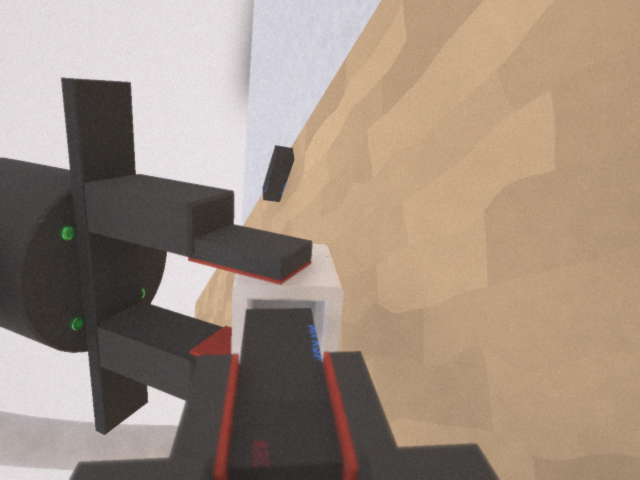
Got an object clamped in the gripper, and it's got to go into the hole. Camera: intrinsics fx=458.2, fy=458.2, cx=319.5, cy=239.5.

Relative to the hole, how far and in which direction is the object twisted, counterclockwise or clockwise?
It's twisted 2° counterclockwise.

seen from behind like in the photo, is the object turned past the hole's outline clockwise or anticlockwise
anticlockwise

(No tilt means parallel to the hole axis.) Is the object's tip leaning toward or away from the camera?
It's leaning away from the camera.

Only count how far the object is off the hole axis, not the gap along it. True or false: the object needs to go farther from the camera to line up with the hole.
True

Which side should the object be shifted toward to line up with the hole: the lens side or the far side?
the far side

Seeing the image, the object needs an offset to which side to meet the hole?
The right

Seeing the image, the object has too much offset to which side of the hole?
The left
